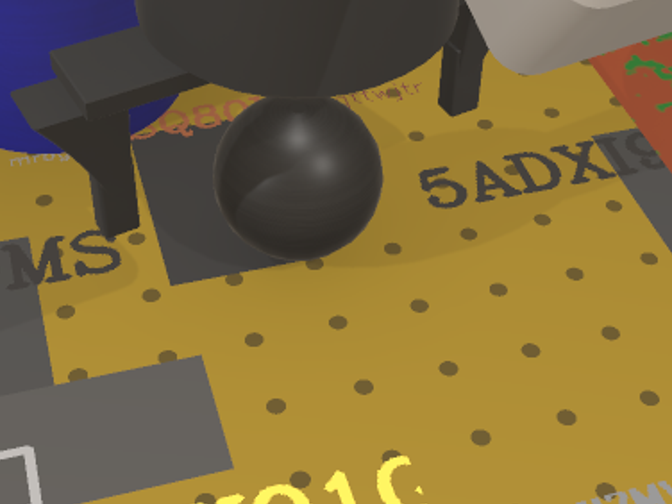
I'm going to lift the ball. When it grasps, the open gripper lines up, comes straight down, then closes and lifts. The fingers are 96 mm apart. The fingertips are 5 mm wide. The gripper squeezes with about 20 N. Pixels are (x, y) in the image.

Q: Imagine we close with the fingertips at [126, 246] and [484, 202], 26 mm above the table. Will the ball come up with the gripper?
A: No.
